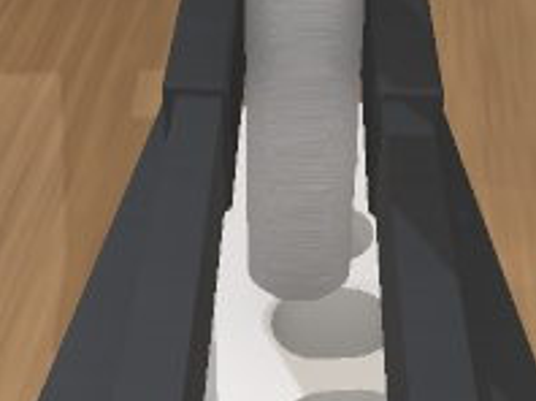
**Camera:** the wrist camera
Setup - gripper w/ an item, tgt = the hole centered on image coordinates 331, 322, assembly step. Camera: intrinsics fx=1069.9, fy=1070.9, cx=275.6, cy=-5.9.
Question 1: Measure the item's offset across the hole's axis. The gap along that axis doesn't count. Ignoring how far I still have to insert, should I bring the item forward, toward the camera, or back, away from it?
I should bring it forward.

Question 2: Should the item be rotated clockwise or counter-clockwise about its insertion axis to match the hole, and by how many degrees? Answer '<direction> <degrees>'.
counter-clockwise 6

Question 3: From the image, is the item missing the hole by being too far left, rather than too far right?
Yes

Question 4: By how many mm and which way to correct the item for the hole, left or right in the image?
5.7 mm right

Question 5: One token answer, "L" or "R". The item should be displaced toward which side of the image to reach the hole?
R
